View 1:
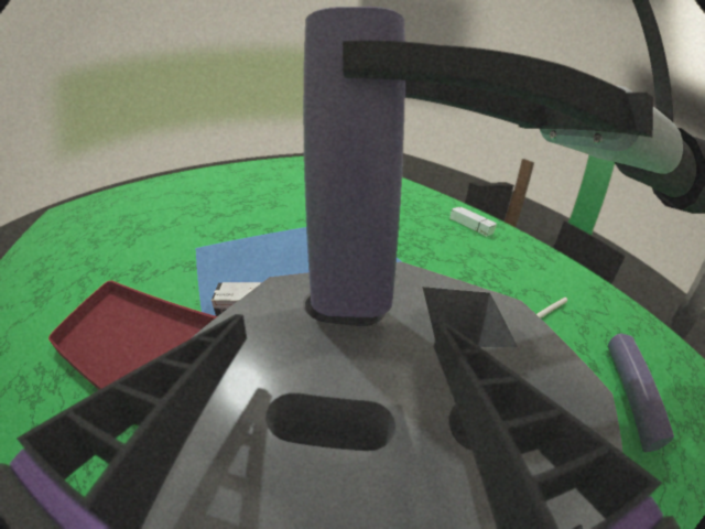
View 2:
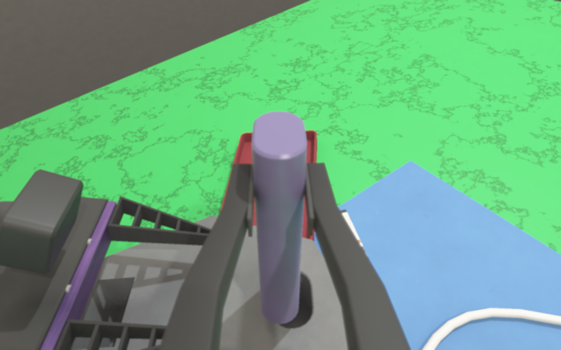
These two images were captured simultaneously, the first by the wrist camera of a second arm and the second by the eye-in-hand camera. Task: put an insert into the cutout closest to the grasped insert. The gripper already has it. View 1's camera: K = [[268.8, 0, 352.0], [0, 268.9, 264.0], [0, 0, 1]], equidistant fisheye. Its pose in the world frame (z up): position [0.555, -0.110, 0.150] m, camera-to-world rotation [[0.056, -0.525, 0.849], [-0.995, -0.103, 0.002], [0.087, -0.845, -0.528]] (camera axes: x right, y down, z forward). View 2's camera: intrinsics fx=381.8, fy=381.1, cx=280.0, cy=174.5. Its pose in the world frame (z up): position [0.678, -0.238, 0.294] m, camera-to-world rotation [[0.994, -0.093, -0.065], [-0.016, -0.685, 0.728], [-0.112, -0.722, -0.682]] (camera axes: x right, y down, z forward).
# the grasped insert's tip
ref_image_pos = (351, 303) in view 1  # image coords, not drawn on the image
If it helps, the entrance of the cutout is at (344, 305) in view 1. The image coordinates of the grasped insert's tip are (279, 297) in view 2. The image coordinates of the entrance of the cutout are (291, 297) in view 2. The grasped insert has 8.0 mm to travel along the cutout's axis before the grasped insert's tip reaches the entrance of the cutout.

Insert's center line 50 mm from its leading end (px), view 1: (352, 199)
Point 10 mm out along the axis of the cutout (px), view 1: (345, 290)
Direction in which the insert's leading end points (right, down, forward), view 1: [-0.01, 0.90, 0.43]
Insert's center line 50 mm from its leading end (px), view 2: (279, 246)
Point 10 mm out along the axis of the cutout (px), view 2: (290, 289)
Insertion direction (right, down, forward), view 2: [0.11, 0.72, 0.68]
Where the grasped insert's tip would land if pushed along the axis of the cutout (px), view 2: (280, 303)
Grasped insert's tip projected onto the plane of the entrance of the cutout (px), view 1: (350, 315)
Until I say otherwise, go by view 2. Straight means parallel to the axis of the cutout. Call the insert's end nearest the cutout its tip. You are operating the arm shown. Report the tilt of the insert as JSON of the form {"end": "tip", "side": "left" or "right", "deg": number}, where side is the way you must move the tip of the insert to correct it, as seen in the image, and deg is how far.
{"end": "tip", "side": "right", "deg": 7}
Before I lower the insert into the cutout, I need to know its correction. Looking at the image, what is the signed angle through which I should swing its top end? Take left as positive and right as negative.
7°
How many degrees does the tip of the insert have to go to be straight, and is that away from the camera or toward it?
4°, away from the camera
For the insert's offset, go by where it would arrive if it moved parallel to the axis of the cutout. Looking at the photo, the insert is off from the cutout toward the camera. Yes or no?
Yes
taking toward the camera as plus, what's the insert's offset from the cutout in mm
+2.3 mm
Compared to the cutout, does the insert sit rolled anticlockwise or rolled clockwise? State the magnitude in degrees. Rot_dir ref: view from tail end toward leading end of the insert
0 degrees
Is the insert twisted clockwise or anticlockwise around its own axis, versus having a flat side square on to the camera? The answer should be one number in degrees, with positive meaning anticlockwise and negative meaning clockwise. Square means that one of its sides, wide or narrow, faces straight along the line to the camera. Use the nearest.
1
